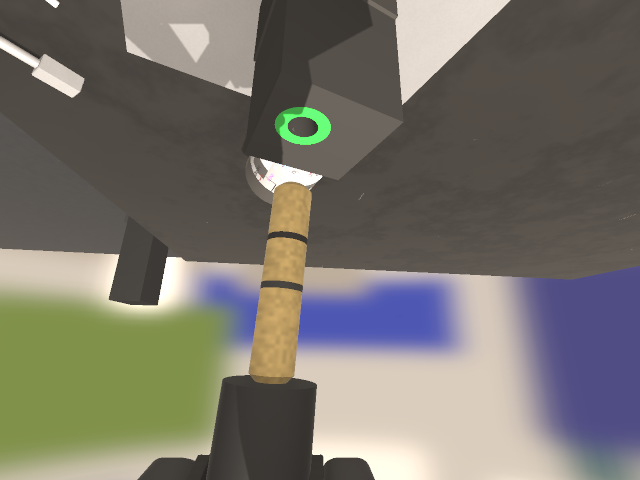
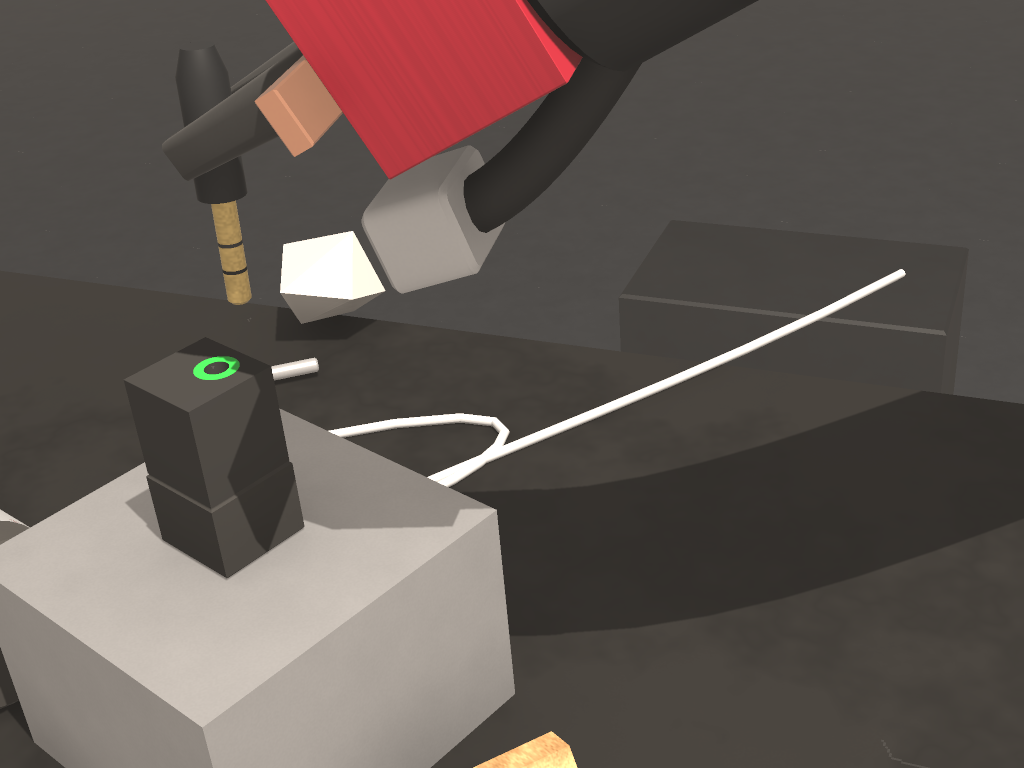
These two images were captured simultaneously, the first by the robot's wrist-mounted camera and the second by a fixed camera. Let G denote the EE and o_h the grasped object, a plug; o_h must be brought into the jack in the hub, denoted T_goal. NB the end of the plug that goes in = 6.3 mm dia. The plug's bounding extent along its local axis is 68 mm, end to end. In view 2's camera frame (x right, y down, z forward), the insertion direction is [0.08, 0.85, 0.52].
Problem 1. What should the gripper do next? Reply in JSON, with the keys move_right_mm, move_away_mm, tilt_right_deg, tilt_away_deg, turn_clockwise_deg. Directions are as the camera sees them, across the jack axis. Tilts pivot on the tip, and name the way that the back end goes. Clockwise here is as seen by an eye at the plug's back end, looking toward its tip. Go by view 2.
{"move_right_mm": -9.8, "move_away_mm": 5.7, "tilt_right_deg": -2, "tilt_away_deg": -3, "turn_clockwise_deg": 0}
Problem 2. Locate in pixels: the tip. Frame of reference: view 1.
(293, 188)
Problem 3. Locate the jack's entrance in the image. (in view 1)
(302, 127)
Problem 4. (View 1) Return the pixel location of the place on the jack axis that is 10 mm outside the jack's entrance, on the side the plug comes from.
(301, 165)
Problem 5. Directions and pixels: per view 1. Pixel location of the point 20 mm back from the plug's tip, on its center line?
(279, 307)
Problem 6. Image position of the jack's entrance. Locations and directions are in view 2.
(216, 368)
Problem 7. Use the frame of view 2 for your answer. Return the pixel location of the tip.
(240, 301)
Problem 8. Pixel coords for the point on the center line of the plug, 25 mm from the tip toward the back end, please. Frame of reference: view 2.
(225, 213)
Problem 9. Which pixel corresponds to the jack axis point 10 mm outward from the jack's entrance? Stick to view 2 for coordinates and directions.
(209, 336)
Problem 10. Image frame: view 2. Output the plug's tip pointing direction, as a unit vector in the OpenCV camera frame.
[0.06, 0.88, 0.47]
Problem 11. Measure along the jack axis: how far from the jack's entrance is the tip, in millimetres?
22 mm
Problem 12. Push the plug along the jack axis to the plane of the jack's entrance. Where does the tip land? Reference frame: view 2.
(254, 370)
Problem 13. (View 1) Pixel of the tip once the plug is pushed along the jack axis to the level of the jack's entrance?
(299, 88)
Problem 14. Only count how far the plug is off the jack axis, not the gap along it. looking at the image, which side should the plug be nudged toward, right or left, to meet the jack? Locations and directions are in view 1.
right
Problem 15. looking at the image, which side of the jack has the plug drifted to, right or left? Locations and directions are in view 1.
left
